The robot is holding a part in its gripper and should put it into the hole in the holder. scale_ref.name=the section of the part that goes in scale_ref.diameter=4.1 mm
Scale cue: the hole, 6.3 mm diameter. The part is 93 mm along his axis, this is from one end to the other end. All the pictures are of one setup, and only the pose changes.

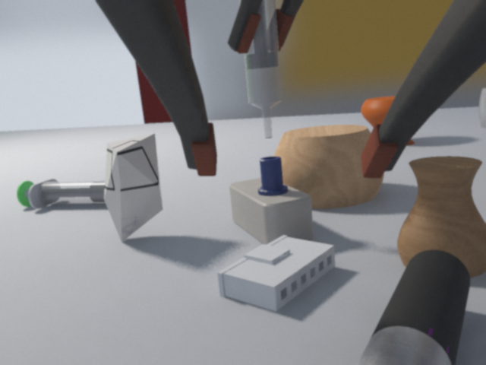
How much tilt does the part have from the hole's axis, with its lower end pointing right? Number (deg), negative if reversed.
0.0

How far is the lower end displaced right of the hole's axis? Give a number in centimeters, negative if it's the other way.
0.0

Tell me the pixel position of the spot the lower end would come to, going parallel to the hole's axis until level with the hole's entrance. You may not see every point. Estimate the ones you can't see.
(270, 158)

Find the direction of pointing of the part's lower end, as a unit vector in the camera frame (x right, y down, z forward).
[0.09, 0.97, 0.23]

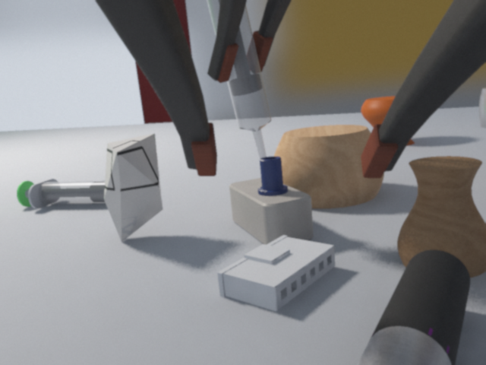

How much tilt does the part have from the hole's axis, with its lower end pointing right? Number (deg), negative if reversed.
+7.9

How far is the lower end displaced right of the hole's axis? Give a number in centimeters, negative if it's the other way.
-0.3

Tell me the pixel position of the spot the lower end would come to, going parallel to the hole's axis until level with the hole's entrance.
(263, 158)

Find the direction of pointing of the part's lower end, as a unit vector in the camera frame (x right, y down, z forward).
[0.23, 0.91, 0.35]

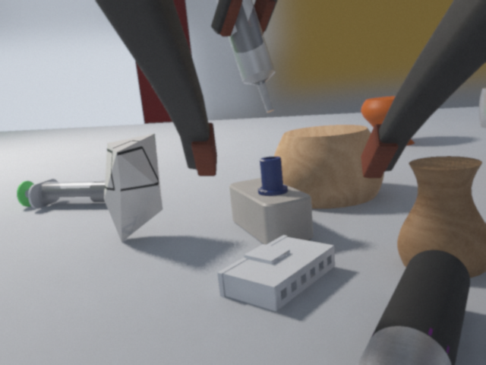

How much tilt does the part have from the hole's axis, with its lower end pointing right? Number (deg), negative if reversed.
+13.3

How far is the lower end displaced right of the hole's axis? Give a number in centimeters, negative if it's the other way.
+0.2

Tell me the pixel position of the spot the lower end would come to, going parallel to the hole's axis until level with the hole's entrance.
(274, 157)

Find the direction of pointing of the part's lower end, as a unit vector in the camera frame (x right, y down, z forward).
[0.31, 0.95, -0.04]

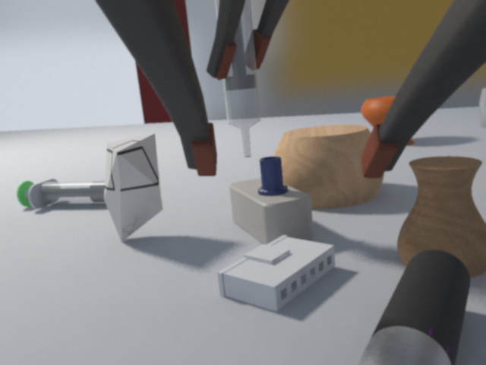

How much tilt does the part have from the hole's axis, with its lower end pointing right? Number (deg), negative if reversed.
0.0

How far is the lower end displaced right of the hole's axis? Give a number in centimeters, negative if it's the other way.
-1.0

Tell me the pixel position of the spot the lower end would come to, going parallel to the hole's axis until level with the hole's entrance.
(247, 159)

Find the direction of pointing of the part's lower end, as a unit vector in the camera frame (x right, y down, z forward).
[0.09, 0.97, 0.23]

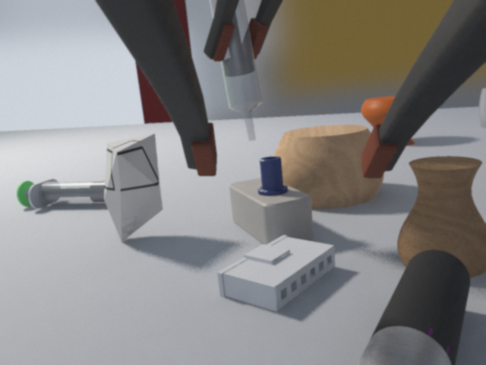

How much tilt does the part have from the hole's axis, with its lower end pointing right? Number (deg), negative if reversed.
+5.3

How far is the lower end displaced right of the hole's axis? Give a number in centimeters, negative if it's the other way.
-0.7

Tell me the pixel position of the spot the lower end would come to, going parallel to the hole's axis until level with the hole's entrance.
(254, 160)

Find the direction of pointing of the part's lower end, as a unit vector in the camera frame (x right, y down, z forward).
[0.18, 0.98, 0.05]

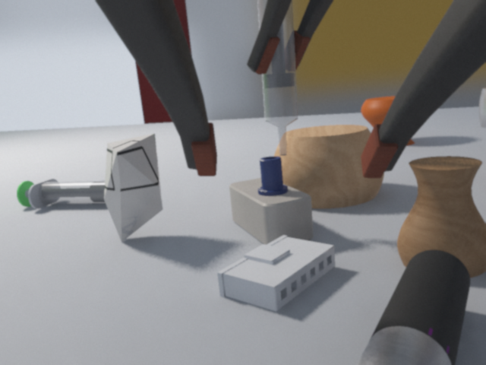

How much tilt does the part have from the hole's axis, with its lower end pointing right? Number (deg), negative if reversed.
-1.2

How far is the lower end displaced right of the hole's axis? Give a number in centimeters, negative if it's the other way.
+0.6

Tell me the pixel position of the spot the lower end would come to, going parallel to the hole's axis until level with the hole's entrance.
(283, 155)

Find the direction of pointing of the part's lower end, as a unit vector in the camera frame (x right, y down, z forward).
[0.07, 0.97, 0.21]

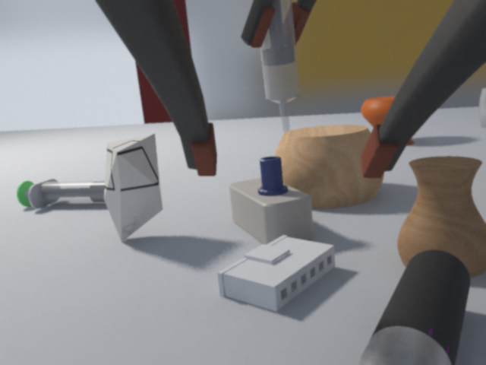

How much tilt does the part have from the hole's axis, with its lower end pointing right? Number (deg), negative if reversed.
+1.8

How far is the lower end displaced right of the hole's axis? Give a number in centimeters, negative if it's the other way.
+0.8

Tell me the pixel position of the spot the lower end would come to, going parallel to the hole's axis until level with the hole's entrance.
(288, 154)

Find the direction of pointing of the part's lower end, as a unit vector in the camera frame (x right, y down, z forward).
[0.13, 0.91, 0.39]

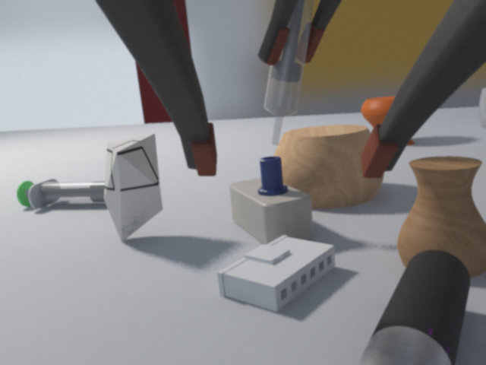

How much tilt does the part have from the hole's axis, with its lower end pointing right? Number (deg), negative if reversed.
-13.8

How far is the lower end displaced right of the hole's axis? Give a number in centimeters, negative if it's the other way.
+0.2

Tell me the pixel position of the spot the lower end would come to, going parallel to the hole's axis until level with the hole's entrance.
(275, 157)

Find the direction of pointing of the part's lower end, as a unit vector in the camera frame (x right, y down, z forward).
[-0.16, 0.99, 0.00]
